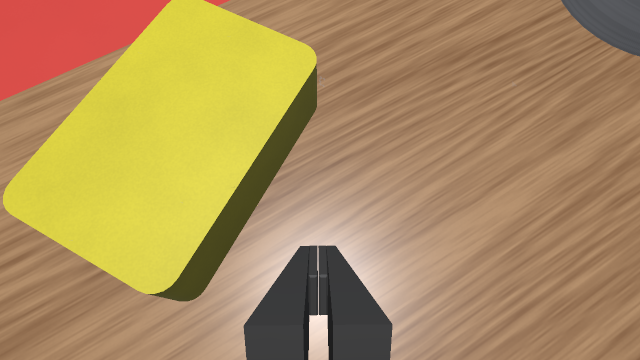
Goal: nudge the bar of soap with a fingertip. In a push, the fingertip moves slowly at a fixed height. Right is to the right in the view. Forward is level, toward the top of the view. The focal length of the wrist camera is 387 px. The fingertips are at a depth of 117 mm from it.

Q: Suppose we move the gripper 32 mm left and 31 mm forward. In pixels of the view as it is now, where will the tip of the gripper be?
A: (221, 168)

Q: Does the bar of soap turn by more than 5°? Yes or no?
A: No
